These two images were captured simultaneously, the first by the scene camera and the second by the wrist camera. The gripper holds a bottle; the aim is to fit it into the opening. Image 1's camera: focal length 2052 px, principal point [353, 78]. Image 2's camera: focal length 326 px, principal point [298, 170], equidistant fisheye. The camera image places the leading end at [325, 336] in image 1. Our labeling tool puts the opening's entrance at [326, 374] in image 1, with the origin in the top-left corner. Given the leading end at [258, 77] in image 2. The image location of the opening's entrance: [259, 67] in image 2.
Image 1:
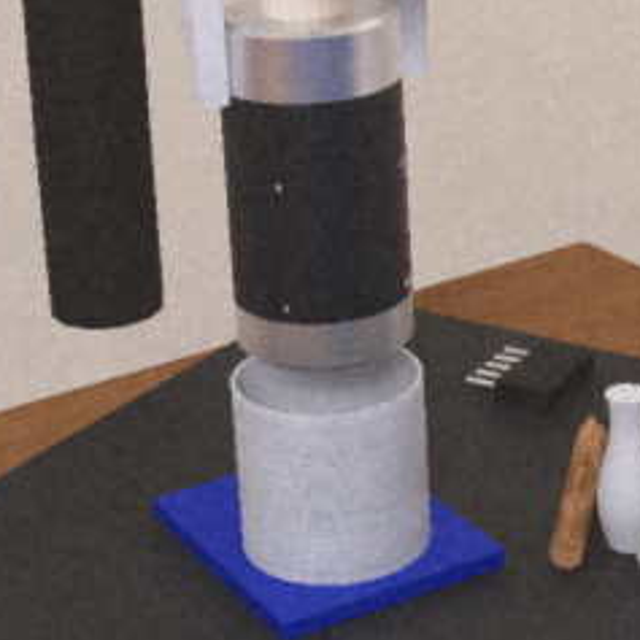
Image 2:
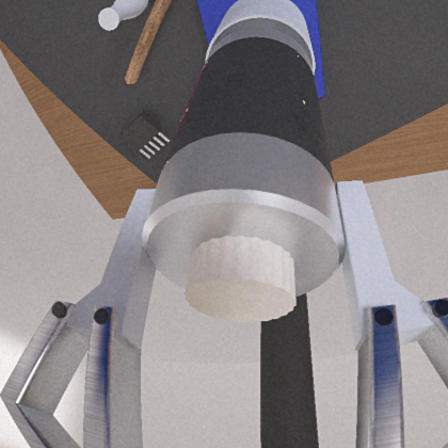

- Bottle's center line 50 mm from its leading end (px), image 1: [317, 194]
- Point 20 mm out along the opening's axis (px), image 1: [323, 319]
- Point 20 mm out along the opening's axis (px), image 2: [257, 84]
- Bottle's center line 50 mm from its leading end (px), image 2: [252, 131]
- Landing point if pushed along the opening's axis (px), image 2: [259, 66]
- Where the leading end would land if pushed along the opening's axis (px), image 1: [328, 376]
